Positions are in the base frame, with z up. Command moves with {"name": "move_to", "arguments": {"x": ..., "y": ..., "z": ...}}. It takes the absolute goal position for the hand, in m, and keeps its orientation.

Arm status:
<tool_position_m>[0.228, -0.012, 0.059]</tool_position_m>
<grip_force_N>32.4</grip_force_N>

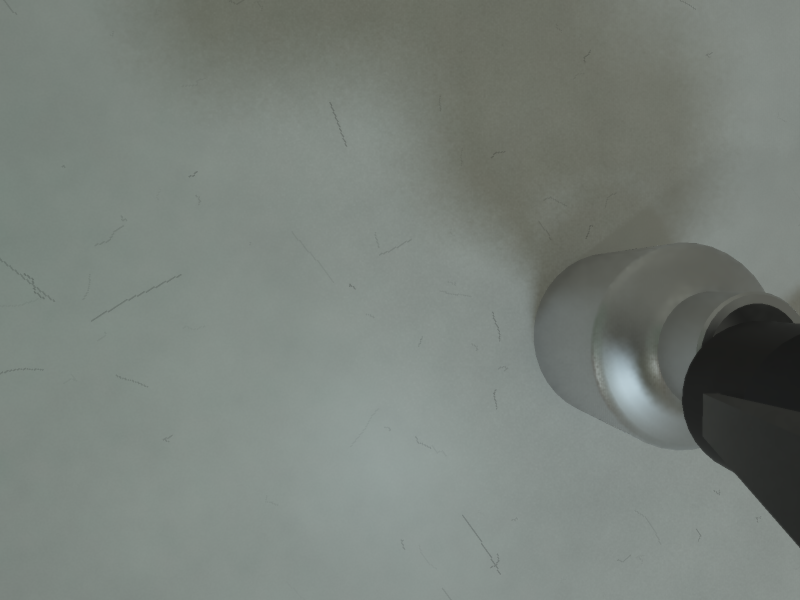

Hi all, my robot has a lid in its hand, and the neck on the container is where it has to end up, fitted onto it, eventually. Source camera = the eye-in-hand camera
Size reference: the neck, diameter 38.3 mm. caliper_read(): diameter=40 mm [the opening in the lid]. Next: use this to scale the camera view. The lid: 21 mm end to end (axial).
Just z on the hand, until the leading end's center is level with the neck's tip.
{"name": "move_to", "arguments": {"x": 0.228, "y": -0.012, "z": 0.055}}
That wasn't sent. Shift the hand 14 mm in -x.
{"name": "move_to", "arguments": {"x": 0.214, "y": -0.012, "z": 0.059}}
